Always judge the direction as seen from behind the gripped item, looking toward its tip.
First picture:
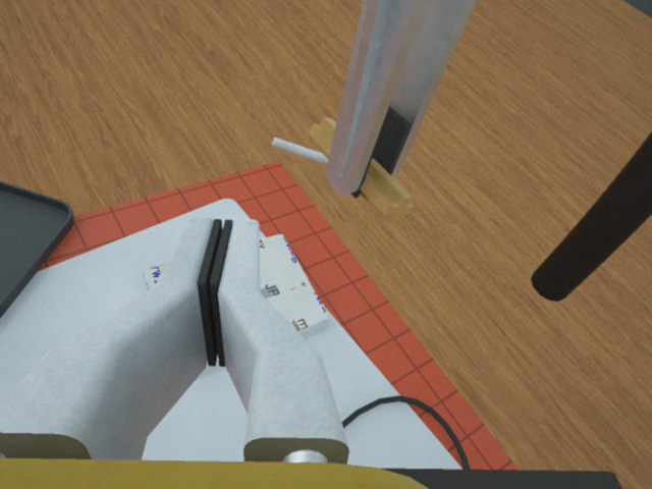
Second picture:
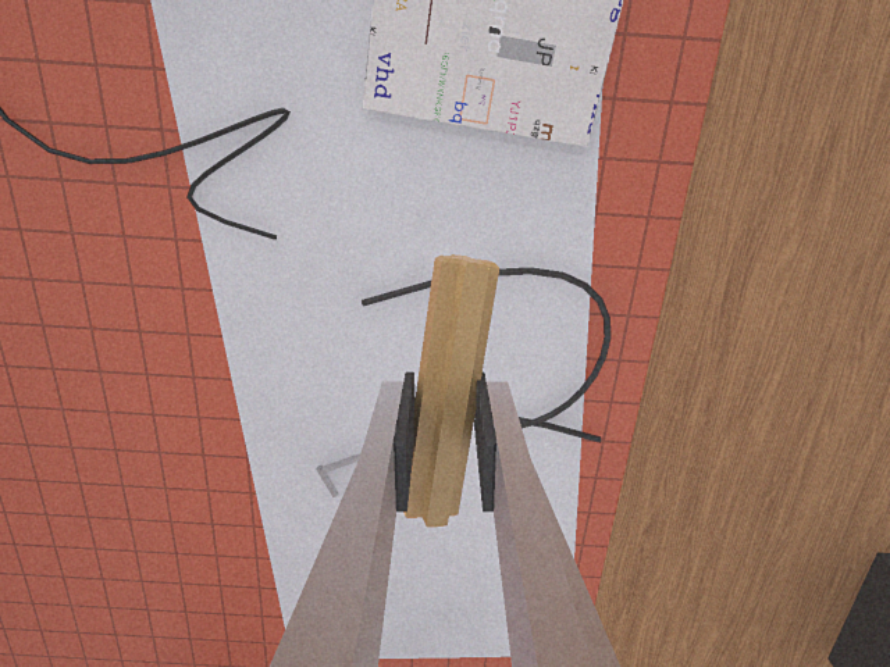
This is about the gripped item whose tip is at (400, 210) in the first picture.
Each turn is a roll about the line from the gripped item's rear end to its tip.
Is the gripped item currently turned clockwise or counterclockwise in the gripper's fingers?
Counterclockwise
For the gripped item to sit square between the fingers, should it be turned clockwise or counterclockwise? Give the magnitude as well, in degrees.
Clockwise, 17°
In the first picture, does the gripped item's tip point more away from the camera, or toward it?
Toward
